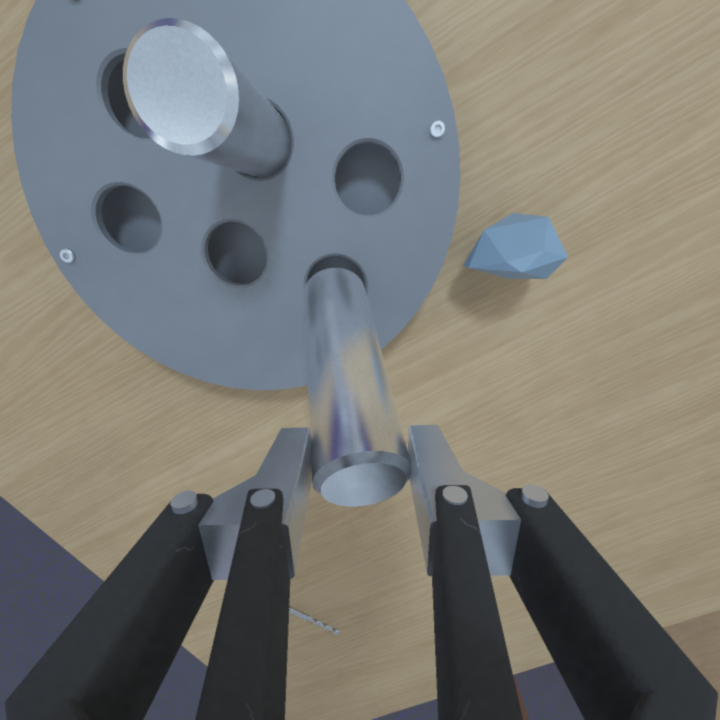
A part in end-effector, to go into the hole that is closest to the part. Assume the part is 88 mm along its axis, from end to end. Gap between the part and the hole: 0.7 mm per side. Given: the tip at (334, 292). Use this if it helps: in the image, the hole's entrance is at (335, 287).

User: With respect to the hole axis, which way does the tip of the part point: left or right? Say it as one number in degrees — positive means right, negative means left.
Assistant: -7.9
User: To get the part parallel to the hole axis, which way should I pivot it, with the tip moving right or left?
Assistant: right
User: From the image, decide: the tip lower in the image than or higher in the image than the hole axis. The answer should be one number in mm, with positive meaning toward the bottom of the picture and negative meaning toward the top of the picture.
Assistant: 0.0
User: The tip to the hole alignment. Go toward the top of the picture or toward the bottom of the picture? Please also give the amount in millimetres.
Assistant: 0.0 mm
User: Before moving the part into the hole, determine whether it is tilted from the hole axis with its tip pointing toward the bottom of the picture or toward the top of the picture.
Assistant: up
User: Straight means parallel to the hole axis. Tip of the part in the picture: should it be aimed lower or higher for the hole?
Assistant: lower
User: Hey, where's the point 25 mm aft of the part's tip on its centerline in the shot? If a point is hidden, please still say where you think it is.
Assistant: (339, 330)
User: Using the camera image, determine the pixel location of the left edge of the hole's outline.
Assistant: (305, 287)
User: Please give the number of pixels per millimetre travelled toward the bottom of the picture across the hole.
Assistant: 2.2
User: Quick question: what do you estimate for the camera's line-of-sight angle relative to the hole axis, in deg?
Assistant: 11.9
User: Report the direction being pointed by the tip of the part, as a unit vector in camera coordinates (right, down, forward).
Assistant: [-0.14, -0.69, 0.71]
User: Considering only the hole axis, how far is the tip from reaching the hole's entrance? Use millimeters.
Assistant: Unclear when looking along the axis: about 0 to 15 mm. A side view would settle it.
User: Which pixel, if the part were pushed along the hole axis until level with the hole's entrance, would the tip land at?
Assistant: (335, 287)
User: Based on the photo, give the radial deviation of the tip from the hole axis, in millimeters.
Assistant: 0.0
